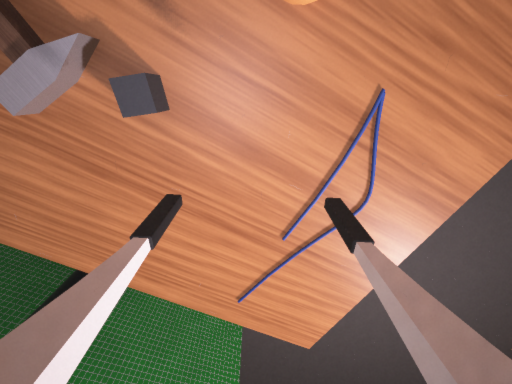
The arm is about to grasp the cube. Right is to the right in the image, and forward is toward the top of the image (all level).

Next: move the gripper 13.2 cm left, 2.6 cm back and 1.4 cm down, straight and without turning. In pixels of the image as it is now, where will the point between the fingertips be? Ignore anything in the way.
(76, 223)

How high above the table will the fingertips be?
6.6 cm

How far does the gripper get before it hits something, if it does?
All the way

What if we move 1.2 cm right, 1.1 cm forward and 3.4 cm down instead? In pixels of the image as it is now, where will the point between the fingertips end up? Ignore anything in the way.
(270, 167)

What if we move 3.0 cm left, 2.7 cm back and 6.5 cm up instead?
(179, 330)

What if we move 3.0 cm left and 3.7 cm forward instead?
(199, 142)

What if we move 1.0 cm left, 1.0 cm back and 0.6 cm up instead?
(237, 220)

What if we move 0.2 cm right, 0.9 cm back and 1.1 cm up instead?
(257, 222)

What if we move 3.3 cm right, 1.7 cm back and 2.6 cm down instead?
(297, 204)

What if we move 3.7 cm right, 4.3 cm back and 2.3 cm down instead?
(299, 235)
